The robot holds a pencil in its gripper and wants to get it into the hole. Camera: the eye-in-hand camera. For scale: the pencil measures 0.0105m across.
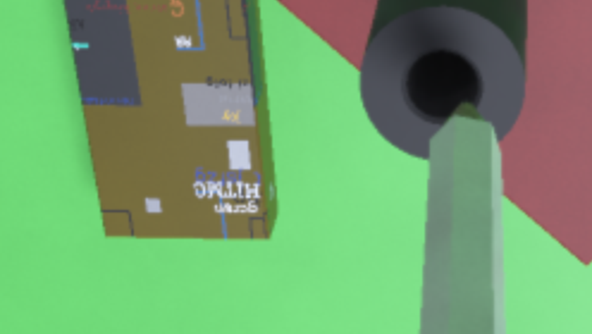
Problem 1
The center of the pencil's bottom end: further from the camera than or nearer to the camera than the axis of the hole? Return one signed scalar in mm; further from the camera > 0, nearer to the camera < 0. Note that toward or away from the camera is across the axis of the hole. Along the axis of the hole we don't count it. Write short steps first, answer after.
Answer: Leading end at (466, 101), hole at (442, 86)
Gap along the axis ≈ 1.3 mm
Pushed straight in, it lands at (466, 98)
Its miss has a component of 8.0 px further from the camera
Scale that way ≈ 6.14 px/mm
Offset = 8.0 / 6.14 = 1.3 mm
Answer: 1.3

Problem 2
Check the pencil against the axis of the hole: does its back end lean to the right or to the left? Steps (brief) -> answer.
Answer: Leading end at (466, 101)
50 mm back along its center line: (463, 287)
If it were straight, that would be at (448, 276)
The difference has a component of 17.0 px to the right
At about 8.12 px/mm, that's 17.0 / 8.12 = 2.1 mm
Its back end leans asin(2.1 / 50) = 2° that way, so its leading end points to the left
Answer: Right

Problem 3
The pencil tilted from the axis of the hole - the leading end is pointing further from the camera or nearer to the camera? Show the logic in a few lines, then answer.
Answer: Leading end at (466, 101)
50 mm back along its center line: (463, 287)
If it were straight, that would be at (448, 276)
The difference has a component of 9.3 px further from the camera
At about 6.91 px/mm, that's 9.3 / 6.91 = 1.3 mm
Its back end leans asin(1.3 / 50) = 1° that way, so its leading end points nearer to the camera
Answer: Nearer
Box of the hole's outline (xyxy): [405, 52, 478, 120]
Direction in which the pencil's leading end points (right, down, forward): [0.02, -0.62, 0.78]
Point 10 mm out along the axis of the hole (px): (438, 115)
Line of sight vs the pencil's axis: 27°
